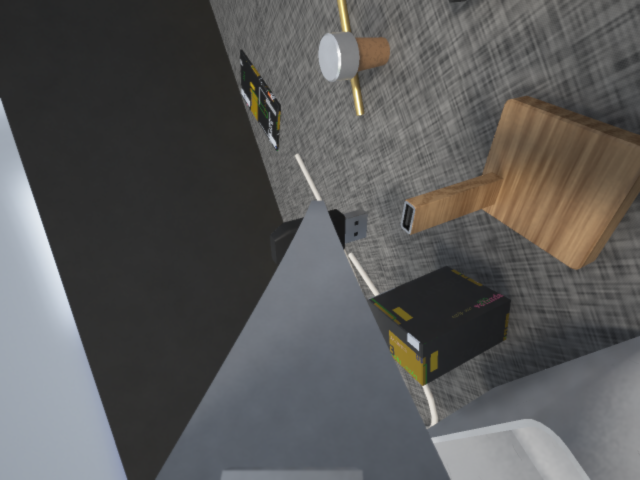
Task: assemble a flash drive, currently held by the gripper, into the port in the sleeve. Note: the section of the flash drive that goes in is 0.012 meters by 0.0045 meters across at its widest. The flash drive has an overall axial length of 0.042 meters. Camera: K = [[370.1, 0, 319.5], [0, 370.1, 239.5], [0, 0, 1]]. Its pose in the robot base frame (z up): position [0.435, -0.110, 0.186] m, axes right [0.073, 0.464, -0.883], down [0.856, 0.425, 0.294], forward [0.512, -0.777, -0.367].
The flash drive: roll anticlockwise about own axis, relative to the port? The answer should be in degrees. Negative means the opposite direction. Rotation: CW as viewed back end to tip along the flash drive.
+7
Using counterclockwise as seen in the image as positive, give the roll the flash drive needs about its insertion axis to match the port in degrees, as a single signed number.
-7
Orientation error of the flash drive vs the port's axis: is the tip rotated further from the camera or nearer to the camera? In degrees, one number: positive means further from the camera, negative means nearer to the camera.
+2
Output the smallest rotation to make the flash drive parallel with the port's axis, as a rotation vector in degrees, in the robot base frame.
[1, 3, 0]
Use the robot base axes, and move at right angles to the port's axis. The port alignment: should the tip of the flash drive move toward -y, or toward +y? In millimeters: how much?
5 mm +y
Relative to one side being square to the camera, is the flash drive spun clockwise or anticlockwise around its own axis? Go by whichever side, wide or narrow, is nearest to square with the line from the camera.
clockwise
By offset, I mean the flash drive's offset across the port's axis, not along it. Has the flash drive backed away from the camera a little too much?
Yes
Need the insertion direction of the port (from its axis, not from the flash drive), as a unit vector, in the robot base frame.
[0.00, 0.00, -1.00]
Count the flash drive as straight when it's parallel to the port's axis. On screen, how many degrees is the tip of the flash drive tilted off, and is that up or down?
2°, down
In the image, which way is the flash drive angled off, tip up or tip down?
Tip down
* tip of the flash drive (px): [364, 223]
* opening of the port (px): [407, 217]
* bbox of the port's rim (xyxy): [402, 203, 413, 231]
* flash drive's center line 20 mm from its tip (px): [323, 235]
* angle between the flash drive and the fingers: 61°
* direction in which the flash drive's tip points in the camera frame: [0.88, -0.26, 0.41]
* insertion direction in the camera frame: [0.88, -0.29, 0.37]
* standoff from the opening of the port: 19 mm
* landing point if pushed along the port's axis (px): [400, 211]
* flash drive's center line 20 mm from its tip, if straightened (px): [323, 236]
